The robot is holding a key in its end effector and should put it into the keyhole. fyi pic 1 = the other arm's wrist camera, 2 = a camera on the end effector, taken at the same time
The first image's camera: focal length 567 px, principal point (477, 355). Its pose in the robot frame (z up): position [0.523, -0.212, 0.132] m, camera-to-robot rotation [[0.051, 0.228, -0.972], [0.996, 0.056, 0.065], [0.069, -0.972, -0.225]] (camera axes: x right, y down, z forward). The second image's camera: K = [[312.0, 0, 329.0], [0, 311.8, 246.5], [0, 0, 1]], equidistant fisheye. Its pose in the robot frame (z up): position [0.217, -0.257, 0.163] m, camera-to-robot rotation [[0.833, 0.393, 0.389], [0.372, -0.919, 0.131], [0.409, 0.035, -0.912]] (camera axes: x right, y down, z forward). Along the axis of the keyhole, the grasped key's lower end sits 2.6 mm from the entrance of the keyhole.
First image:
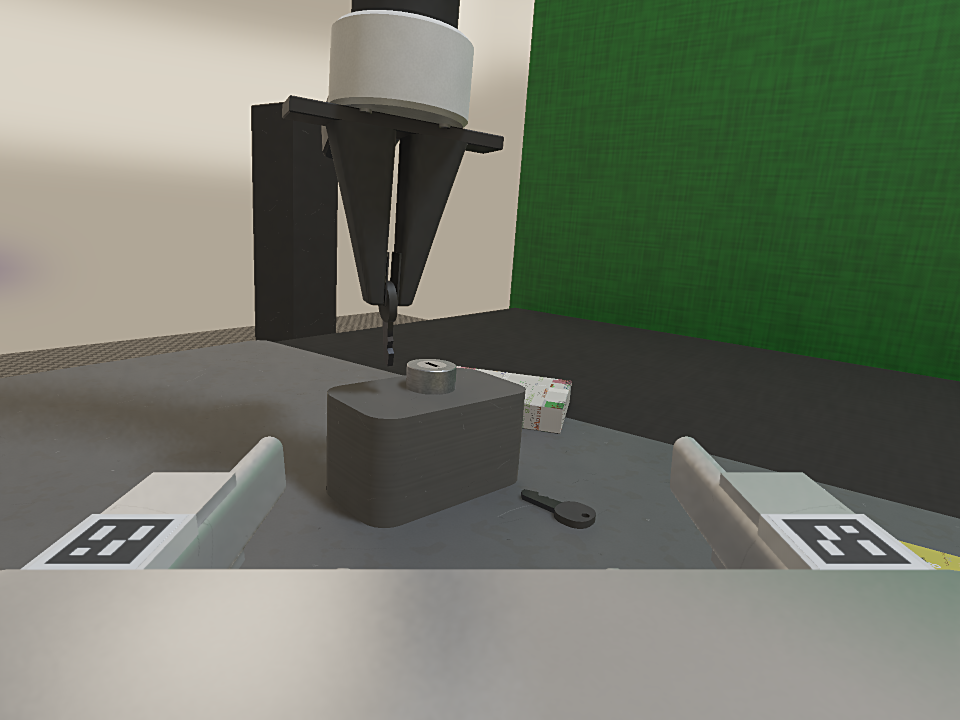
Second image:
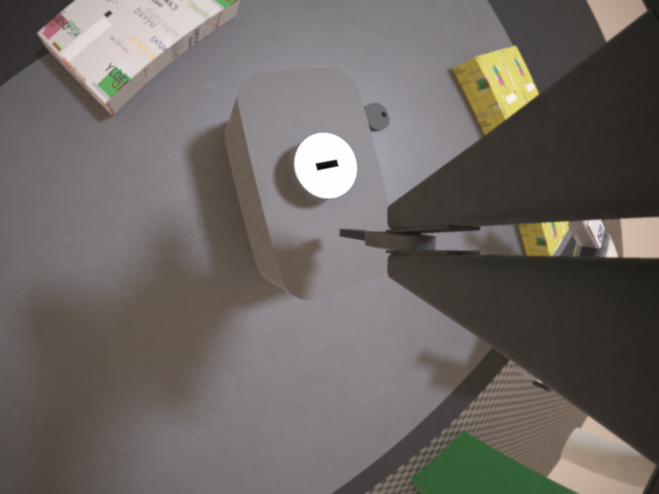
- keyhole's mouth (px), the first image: (431, 364)
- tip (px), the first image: (389, 365)
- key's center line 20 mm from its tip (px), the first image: (388, 323)
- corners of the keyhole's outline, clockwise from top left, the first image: (423, 362), (428, 362), (440, 366), (435, 367)
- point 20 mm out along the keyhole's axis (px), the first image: (433, 325)
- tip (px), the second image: (346, 232)
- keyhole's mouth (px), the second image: (327, 164)
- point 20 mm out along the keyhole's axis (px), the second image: (353, 151)
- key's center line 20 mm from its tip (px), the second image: (378, 237)
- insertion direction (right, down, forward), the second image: [-0.41, -0.04, 0.91]
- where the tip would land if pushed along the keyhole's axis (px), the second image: (343, 232)
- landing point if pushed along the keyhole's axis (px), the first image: (389, 370)
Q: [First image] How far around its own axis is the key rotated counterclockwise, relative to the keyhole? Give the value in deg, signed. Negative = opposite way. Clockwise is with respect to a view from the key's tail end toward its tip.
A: -16.2
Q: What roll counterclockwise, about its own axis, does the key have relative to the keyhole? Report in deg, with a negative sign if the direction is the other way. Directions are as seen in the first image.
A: -16.2
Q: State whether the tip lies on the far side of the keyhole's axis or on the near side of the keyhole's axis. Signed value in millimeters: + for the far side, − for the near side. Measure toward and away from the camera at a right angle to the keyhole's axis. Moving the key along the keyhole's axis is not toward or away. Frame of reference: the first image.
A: -14.7
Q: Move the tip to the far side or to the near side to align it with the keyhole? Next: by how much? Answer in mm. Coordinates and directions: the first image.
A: far side, 14.7 mm
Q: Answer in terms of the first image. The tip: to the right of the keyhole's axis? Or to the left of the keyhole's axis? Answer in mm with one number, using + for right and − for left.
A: -20.4
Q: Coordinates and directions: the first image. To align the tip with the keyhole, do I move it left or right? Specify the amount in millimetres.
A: right, 20.4 mm
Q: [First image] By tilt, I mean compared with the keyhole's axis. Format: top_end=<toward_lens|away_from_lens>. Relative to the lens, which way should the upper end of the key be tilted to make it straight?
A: top_end=away_from_lens
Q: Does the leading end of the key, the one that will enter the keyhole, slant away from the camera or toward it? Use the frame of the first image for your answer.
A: away
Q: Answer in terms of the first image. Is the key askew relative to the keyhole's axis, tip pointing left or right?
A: right
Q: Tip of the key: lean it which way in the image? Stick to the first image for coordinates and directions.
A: Left
